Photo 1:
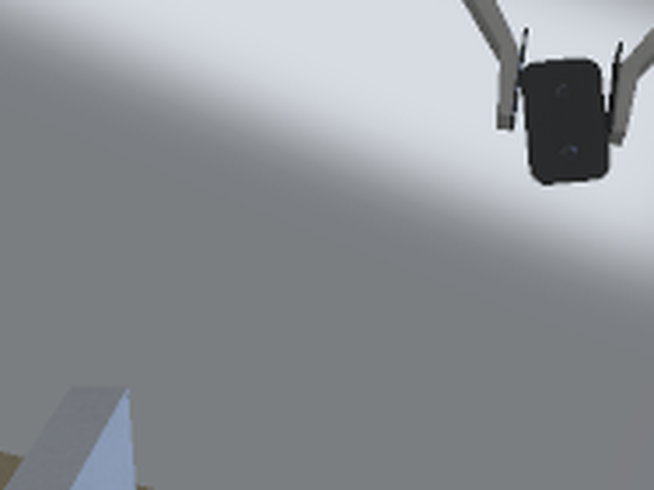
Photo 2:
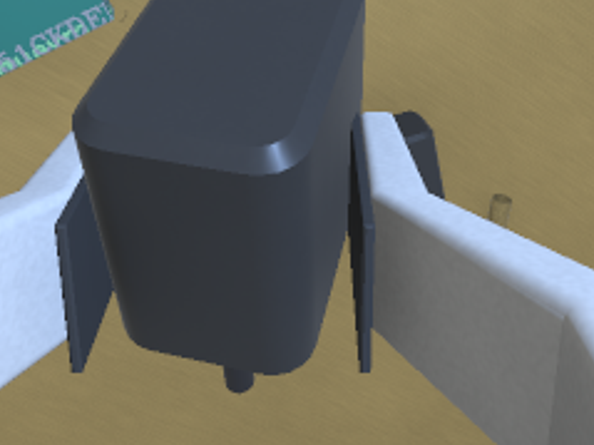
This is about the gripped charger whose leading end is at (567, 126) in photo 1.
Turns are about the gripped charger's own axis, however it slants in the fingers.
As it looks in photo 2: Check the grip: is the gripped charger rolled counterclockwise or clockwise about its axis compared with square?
clockwise
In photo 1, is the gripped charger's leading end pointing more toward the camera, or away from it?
toward
